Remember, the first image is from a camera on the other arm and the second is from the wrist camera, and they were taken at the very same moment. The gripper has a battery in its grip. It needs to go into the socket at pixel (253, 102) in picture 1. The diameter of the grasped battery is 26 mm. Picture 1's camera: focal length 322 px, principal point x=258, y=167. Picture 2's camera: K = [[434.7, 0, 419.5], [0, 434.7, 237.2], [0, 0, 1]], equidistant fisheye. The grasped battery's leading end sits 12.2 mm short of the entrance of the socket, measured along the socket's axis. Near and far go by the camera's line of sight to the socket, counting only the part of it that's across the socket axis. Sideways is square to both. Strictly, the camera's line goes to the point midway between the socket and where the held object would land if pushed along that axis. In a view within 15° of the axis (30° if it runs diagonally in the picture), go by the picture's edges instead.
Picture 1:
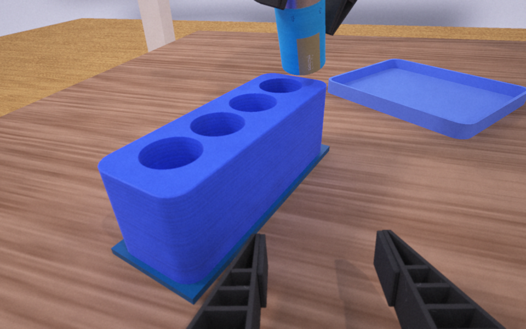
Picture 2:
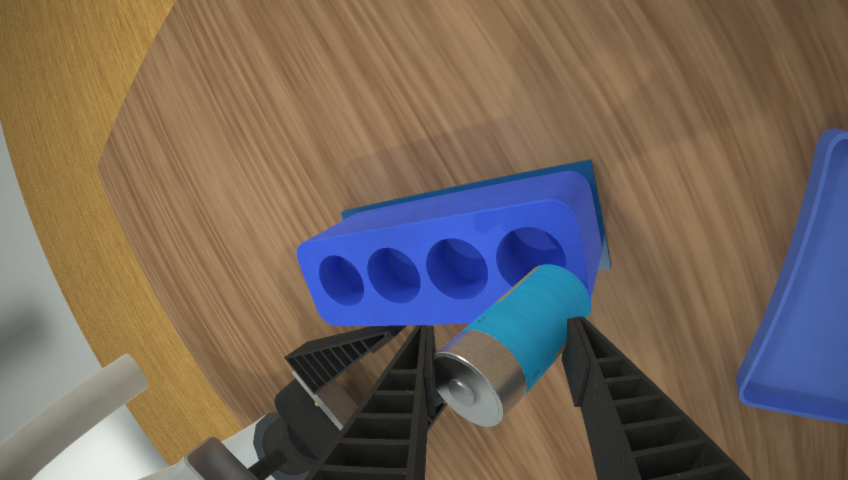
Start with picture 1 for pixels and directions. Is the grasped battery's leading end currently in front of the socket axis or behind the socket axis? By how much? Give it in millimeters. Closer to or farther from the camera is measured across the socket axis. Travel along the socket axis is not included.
behind, 31.5 mm
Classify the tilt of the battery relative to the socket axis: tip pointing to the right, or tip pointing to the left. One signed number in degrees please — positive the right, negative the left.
+7.1
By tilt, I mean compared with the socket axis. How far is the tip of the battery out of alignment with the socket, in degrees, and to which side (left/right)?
7.1 degrees, right
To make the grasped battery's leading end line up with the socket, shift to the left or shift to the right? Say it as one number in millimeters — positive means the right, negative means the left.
-28.5
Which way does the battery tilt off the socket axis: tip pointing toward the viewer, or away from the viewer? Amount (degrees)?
away, 18.6°
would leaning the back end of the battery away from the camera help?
yes
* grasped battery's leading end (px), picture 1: x=303, y=62
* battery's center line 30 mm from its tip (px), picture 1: x=300, y=13
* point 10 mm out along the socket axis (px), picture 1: x=252, y=84
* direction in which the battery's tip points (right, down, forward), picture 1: [0.17, 0.61, 0.77]
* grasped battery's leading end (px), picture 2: x=557, y=297
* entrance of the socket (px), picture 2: x=456, y=269
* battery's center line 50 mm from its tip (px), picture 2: x=463, y=391
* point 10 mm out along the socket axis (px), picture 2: x=445, y=281
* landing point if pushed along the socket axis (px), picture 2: x=564, y=281
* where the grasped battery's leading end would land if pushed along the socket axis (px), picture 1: x=302, y=82
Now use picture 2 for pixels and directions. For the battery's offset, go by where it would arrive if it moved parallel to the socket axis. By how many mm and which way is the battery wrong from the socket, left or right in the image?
36.6 mm right
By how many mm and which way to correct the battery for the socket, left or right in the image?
36.6 mm left
